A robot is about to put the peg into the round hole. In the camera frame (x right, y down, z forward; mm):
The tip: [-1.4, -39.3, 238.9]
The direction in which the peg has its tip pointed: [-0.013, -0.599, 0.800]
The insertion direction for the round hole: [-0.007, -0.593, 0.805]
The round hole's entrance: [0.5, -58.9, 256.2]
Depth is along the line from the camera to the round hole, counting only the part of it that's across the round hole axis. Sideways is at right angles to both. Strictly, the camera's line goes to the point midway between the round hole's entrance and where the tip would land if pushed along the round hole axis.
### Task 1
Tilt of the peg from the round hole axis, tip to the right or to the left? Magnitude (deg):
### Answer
0°
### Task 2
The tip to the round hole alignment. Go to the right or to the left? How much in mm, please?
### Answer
right, 2.1 mm
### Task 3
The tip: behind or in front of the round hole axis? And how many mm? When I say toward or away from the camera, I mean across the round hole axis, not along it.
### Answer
behind, 5.5 mm
